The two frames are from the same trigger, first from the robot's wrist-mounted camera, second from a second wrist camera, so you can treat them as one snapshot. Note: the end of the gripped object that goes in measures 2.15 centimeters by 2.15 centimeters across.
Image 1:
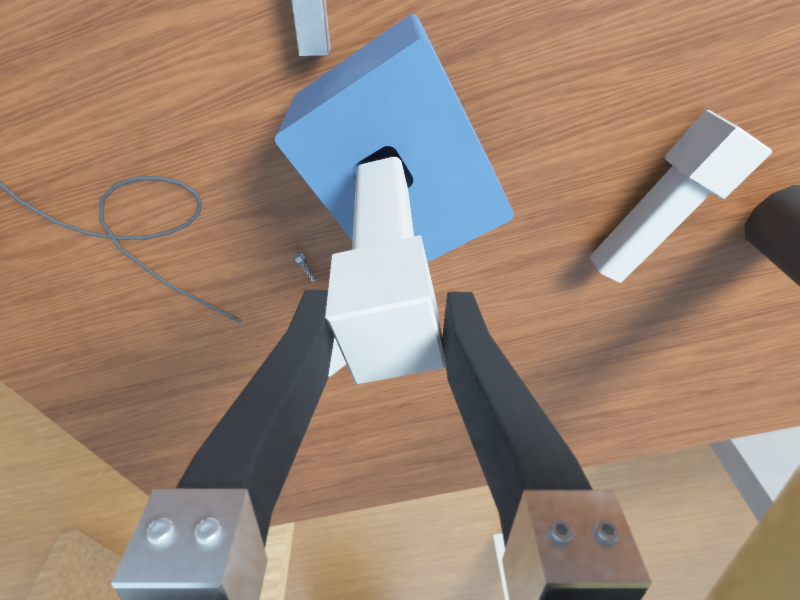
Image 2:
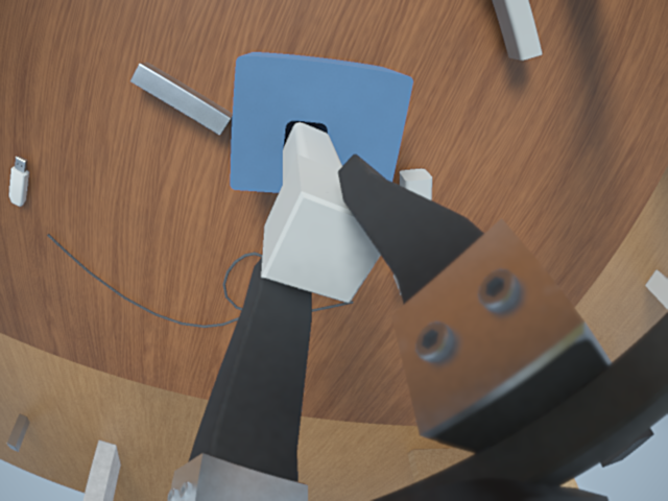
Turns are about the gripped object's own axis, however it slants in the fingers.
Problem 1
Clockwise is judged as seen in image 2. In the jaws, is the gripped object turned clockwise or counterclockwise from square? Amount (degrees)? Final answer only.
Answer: Counterclockwise, 14°
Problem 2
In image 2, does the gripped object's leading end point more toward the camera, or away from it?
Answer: Away
